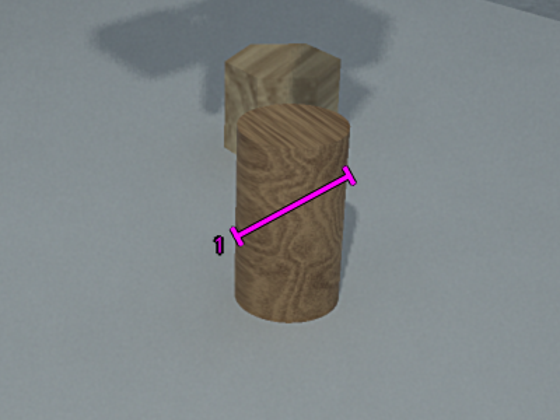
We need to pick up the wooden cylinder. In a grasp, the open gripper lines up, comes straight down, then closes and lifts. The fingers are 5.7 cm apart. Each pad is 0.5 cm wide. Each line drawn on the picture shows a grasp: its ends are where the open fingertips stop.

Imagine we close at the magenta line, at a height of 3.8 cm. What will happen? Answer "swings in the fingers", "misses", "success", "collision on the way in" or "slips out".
success
